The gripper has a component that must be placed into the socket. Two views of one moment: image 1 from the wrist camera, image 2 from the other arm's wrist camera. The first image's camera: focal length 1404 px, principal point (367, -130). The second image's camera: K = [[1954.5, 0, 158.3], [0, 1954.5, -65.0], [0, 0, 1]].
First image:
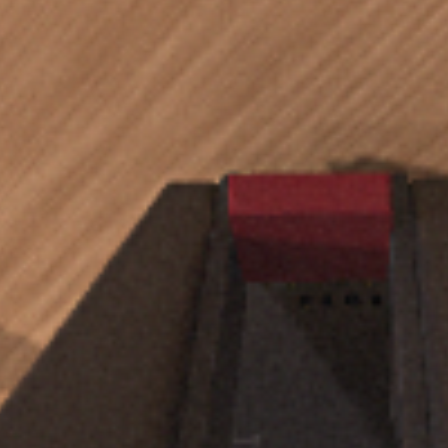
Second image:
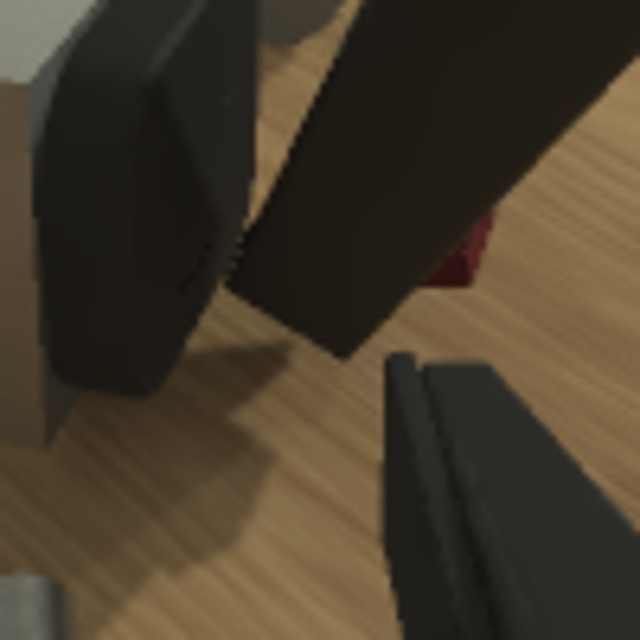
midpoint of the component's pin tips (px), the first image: (317, 282)
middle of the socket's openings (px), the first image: (353, 299)
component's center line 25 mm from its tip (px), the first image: (310, 199)
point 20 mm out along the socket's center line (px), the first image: (352, 184)
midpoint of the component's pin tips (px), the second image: (237, 248)
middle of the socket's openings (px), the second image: (200, 260)
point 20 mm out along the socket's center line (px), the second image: (384, 295)
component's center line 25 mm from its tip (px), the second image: (464, 235)
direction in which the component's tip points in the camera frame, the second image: [-0.91, 0.12, 0.40]
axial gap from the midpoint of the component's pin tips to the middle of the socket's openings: 3.1 mm
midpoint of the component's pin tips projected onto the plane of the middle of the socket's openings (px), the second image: (210, 243)
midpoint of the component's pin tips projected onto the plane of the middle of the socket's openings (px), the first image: (318, 299)
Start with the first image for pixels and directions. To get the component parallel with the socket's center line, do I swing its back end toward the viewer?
no
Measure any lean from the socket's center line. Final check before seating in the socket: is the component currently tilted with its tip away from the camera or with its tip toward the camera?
It is tilted with its tip 15.1° away from the camera.
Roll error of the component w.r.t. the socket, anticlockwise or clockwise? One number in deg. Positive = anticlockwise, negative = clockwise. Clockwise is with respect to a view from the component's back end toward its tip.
0.0
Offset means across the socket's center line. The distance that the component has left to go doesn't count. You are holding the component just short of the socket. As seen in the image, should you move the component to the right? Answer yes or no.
Yes
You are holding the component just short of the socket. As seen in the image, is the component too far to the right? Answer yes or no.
No
